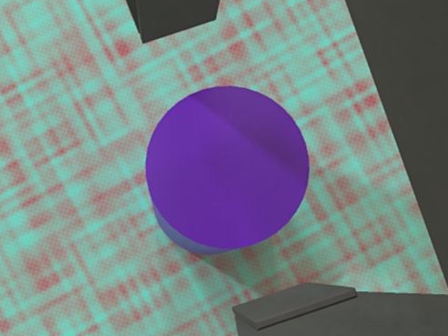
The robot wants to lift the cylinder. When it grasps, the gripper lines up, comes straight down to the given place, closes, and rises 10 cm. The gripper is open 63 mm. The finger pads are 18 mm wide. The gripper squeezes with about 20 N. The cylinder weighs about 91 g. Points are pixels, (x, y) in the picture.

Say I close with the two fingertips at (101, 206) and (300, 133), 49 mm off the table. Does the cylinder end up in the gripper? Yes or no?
Yes
